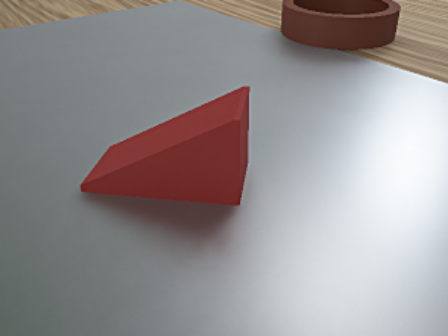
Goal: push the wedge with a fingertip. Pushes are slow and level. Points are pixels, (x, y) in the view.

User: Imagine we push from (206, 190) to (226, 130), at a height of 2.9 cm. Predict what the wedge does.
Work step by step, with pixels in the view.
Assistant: In the view, it goes mostly up.
The center of mass is at (188, 152). Projected to the push's height, it's at (185, 113).
The push's line passes right of the center of mass.
Pushing up, right of the center of mass, turns it counterclockwise.
Answer: It slides, and turns counterclockwise by about 20° (seen from above).
